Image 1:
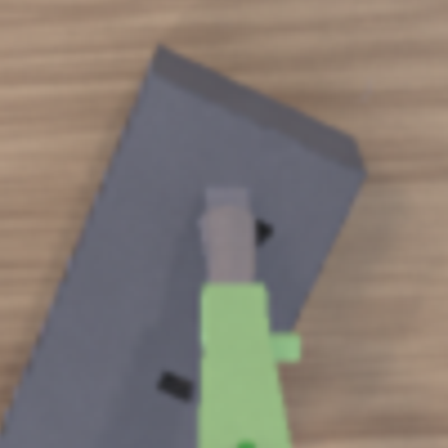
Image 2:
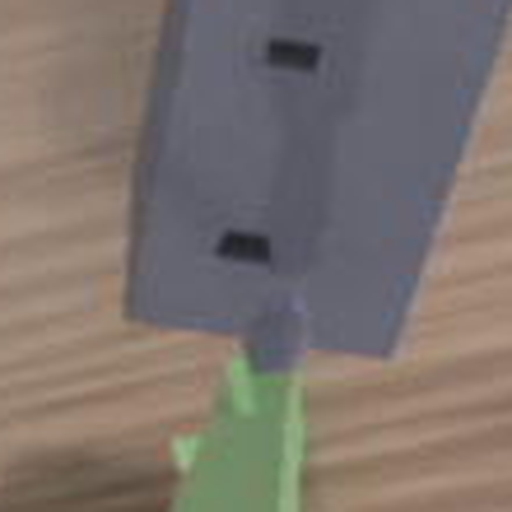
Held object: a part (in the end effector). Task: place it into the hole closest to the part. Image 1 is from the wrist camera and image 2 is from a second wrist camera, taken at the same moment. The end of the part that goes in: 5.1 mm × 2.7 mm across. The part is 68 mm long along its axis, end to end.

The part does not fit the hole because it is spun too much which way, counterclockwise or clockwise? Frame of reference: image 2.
counterclockwise

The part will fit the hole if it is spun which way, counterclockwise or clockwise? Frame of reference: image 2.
clockwise

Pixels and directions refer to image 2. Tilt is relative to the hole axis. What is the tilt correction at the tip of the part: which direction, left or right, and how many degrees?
Left, 5°

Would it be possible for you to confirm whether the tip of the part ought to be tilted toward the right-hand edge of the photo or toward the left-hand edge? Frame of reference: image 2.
It ought to be tilted toward the left-hand edge.

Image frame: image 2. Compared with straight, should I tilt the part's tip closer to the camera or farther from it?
Closer to the camera.

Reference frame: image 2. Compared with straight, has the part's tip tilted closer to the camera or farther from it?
Farther from the camera.

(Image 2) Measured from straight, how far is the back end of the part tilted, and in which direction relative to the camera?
18°, toward the camera

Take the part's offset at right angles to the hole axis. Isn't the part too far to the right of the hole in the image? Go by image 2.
Yes

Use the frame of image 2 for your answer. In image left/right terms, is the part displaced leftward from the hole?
No

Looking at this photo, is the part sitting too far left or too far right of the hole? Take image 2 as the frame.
It's sitting too far right.

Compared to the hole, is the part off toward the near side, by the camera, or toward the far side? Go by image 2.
Toward the far side, 4.5 mm.

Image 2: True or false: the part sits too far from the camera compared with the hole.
True
